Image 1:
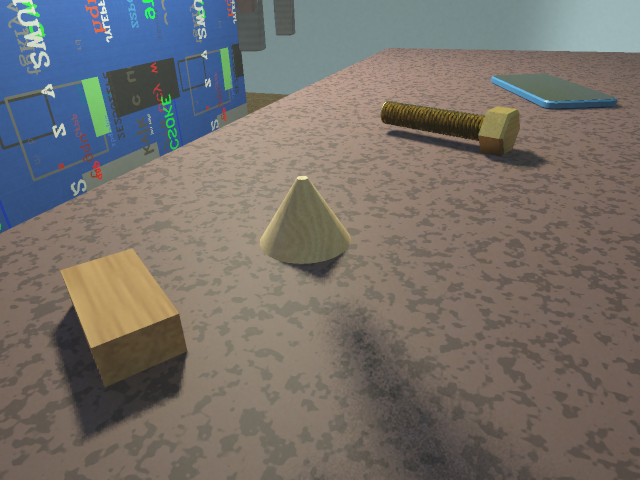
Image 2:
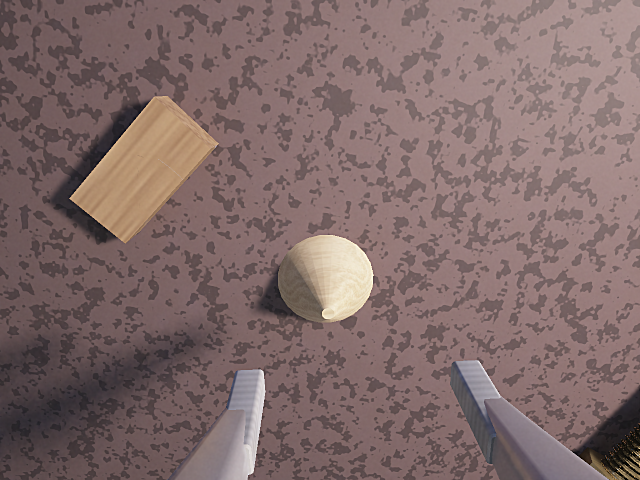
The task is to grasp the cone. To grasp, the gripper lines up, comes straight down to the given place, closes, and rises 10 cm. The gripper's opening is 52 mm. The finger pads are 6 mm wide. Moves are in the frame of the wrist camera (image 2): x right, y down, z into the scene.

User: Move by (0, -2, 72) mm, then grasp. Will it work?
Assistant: No

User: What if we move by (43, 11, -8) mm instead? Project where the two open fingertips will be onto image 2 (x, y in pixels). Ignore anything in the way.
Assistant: (425, 431) and (624, 423)

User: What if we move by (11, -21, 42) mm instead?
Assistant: (308, 290) and (446, 284)
